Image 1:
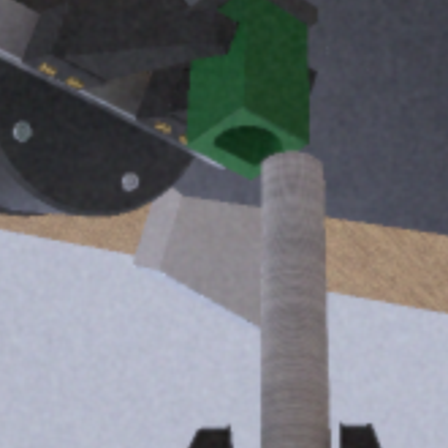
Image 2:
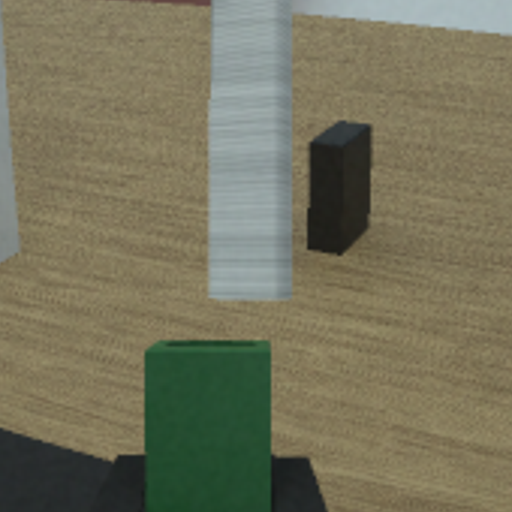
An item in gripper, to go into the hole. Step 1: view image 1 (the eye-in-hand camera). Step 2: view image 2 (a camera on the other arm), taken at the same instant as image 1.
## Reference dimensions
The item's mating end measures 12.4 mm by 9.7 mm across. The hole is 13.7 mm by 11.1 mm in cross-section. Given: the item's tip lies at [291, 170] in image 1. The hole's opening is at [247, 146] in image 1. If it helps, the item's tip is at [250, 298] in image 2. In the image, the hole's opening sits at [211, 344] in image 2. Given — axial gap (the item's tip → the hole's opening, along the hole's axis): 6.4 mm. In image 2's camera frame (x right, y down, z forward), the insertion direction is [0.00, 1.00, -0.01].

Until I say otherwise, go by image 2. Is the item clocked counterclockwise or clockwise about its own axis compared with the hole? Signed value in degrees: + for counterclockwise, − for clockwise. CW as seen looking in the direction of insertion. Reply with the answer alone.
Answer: -17.6

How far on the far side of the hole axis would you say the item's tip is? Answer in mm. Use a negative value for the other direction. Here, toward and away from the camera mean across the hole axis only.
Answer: 6.4

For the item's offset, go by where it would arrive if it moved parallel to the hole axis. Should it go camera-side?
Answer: Yes.
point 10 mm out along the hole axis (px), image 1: [246, 189]
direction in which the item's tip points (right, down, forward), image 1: [-0.02, -0.87, 0.49]
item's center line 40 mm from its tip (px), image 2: [251, 35]
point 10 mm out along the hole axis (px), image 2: [210, 275]
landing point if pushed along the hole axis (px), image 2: [250, 340]
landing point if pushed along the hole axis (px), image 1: [291, 143]

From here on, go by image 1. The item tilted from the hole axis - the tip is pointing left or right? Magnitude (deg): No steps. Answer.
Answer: 0.0°
